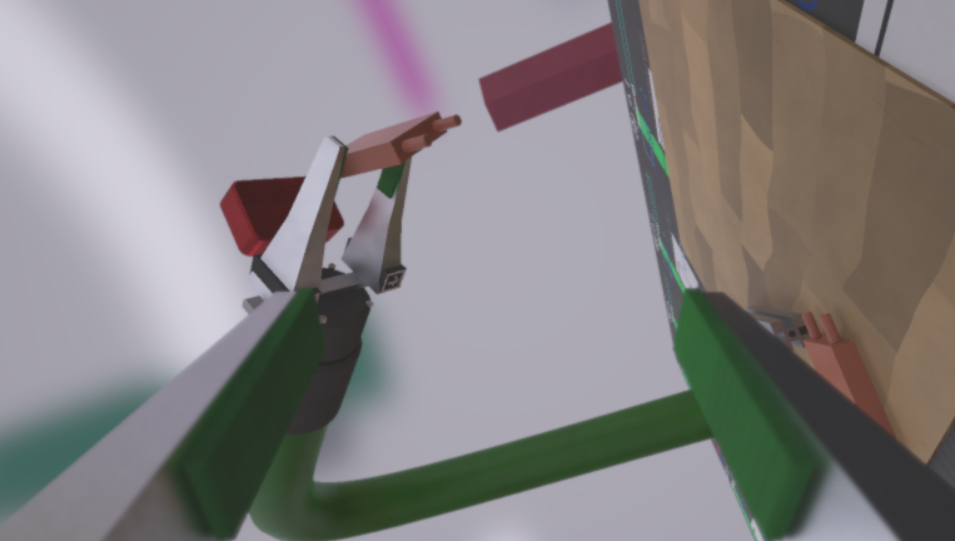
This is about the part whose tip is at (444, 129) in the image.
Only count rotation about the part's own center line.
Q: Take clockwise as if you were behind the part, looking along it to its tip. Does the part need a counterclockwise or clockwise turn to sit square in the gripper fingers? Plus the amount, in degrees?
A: counterclockwise, 23°
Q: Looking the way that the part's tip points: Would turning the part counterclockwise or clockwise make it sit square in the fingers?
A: counterclockwise
